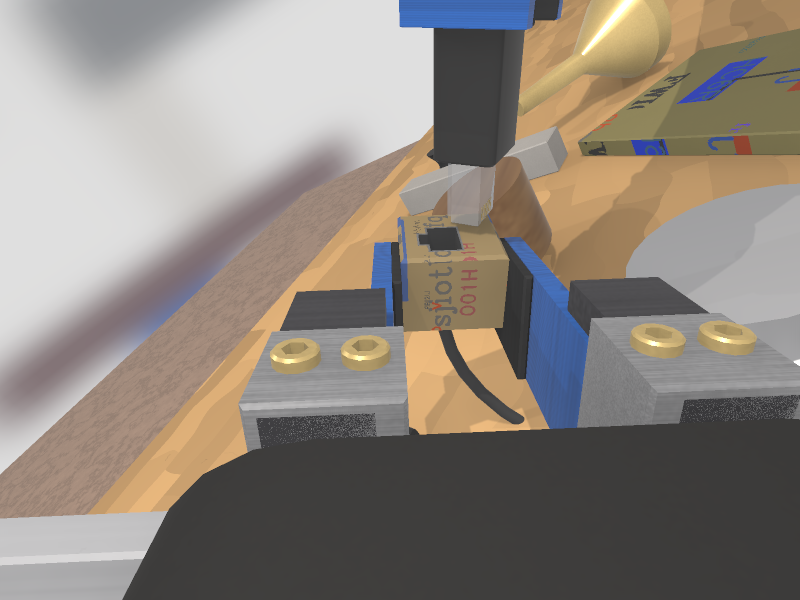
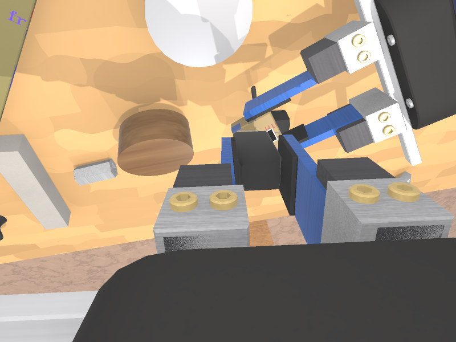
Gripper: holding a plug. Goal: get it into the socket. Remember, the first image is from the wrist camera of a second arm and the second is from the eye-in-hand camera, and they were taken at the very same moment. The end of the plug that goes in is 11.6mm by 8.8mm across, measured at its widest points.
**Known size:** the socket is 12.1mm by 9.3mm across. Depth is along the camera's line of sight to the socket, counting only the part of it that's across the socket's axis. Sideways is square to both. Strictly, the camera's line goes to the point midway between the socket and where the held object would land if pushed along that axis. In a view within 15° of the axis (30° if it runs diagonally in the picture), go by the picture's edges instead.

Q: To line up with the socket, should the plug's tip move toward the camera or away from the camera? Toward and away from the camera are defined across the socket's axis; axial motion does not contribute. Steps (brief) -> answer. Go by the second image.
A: The second image: tip at [247, 135], socket at [264, 139]
The first image: tip at [472, 215], socket at [443, 238]
Let g be the gap along the axis, d the offset away from the second image's camera, and s the offset to the right in the second image
s ≈ -8.5 mm
In the second image it looks -6.0 mm out along the axis: 0.34 g + 0.94 d + 0.07 s = -6.0
In the first image it looks 5.5 mm out along the axis: 0.9 g + 0.01 d - 0.43 s = 5.5
Solving: g = 2.1 mm, d = -6.5 mm
Answer: Away
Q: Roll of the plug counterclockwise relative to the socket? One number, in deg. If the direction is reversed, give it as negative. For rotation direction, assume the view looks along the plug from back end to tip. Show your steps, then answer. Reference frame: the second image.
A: Across its tip, its midline runs from [237, 136] to [257, 135]
Matched to the socket, that would run from [238, 140] to [256, 130]
So it's rolled about 27° clockwise
Answer: -27
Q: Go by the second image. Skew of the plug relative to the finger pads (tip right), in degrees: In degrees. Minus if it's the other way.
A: -1
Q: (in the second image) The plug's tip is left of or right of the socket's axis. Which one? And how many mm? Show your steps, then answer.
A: Tip at [247, 135], socket at [264, 139]
Gap along the axis ≈ 2.2 mm
Pushed straight in, it lands at [247, 134]
Its miss has a component of 14.7 px left
Scale that way ≈ 1.74 px/mm
Offset = 14.7 / 1.74 = 8.4 mm
Answer: Left, 8.4 mm
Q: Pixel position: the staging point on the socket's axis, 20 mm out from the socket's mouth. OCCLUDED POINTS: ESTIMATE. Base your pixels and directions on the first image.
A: [445, 151]
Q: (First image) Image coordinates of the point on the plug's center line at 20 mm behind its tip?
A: [476, 131]
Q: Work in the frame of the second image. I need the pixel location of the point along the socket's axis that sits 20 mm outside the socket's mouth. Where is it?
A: [270, 151]
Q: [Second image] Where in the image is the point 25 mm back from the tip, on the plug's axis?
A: [252, 150]
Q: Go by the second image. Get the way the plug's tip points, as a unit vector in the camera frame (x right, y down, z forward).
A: [-0.03, -0.41, 0.91]
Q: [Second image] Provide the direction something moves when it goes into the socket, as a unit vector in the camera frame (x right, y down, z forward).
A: [-0.02, -0.41, 0.91]
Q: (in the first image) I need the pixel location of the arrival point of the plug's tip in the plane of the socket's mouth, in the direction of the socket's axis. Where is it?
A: [471, 224]
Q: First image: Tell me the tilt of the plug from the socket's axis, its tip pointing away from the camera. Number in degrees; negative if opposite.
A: 0
